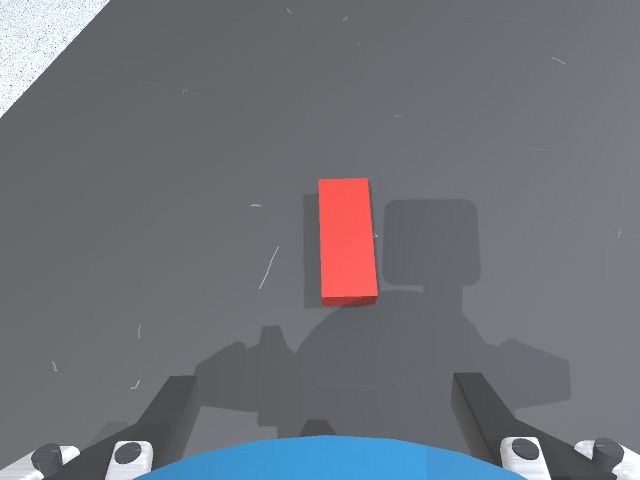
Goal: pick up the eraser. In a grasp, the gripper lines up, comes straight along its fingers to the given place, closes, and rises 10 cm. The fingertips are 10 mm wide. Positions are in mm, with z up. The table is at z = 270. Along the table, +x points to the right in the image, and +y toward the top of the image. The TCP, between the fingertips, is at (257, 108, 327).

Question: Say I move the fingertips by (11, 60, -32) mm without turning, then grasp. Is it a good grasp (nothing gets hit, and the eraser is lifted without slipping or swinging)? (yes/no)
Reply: no
